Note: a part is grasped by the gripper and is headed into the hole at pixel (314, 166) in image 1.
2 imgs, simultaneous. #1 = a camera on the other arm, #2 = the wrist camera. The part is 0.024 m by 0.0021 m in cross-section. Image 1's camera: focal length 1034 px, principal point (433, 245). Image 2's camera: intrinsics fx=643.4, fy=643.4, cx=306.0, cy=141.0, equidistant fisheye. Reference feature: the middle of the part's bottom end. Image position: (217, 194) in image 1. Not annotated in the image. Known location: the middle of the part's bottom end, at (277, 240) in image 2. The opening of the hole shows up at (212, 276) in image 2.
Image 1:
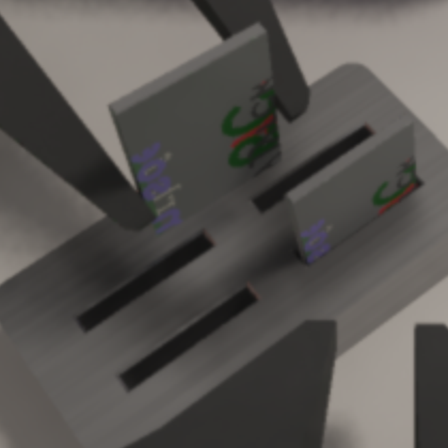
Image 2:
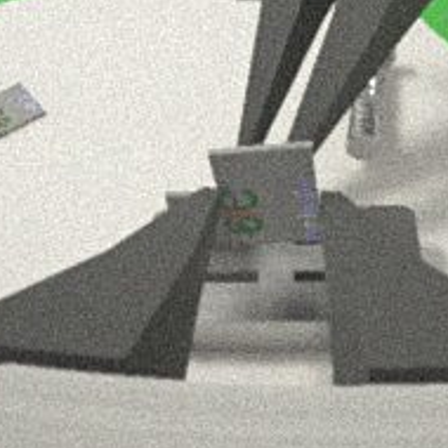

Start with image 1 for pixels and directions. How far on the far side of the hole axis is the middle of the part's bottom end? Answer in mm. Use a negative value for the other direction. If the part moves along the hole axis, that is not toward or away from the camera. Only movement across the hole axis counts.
-8.5

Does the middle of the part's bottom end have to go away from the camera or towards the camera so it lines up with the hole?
away

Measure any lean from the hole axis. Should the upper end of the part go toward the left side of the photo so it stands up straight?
Yes

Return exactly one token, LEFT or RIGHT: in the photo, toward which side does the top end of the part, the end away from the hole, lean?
RIGHT

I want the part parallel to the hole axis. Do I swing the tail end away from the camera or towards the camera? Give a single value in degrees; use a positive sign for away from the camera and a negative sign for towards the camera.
-0.7

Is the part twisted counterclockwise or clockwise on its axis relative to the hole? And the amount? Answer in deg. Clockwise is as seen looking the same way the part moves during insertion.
counterclockwise, 0.3°
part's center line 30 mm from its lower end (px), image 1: (191, 75)
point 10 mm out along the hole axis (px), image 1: (307, 135)
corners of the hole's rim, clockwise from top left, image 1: (250, 199), (364, 123), (375, 135), (261, 212)
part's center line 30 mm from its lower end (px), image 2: (260, 154)
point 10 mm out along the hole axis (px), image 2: (207, 253)
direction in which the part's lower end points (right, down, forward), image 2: [0.10, 0.77, 0.63]
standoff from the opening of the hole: 13.0 mm
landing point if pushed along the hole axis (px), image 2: (280, 271)
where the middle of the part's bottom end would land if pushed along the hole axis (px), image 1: (232, 232)
